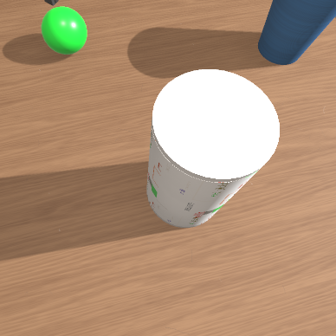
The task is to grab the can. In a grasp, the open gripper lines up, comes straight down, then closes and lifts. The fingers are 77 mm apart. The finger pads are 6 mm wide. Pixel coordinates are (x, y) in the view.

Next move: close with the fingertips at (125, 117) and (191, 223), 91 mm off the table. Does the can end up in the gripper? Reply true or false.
false
